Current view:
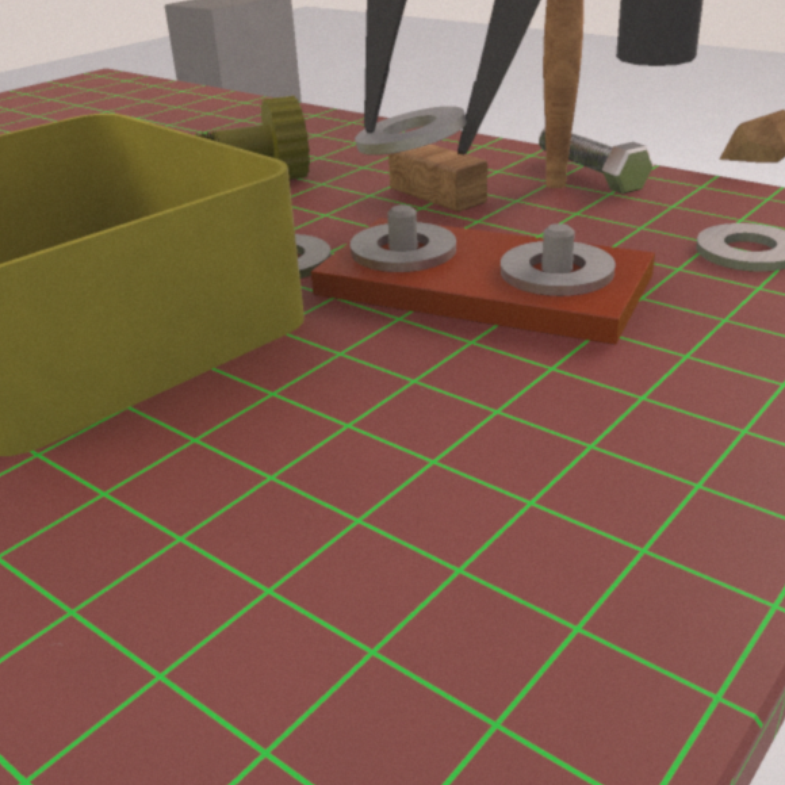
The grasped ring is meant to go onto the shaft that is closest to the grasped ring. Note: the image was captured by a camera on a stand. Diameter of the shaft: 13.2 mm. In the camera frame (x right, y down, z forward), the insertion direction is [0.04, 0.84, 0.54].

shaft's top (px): (401, 208)
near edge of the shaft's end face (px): (401, 212)
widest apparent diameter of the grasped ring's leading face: 112 px
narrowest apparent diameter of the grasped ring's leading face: 26 px
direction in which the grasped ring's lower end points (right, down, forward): [0.24, 0.84, 0.49]
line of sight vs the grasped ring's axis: 76.9°
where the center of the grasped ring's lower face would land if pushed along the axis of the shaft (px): (414, 205)
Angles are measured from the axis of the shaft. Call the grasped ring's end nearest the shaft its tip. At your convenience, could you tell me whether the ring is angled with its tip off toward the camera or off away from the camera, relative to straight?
Toward
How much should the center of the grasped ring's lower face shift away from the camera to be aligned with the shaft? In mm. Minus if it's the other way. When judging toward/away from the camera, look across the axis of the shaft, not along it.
-3.9
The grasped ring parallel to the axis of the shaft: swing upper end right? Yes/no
yes
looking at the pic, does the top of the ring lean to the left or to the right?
left
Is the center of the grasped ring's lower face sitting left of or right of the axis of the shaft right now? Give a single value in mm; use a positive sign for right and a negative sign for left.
5.9
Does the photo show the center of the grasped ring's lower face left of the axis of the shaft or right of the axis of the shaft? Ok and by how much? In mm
5.9 mm right
